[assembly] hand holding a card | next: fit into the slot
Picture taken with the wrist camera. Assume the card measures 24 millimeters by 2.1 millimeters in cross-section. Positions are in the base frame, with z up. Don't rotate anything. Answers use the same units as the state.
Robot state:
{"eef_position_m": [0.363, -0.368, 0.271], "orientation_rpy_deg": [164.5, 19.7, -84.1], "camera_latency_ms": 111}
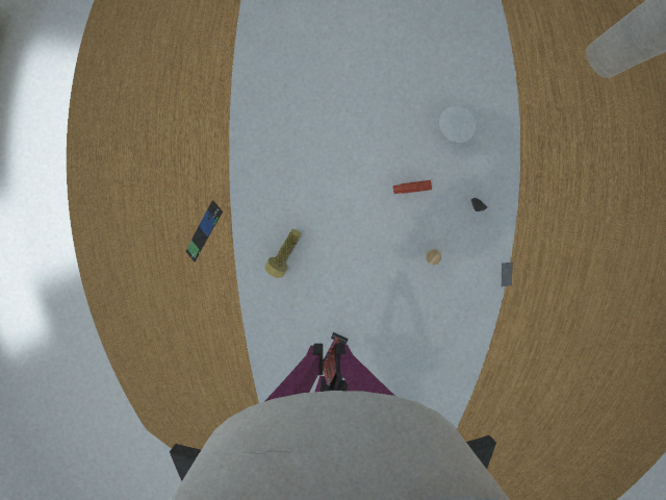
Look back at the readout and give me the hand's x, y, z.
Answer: [0.363, -0.368, 0.271]
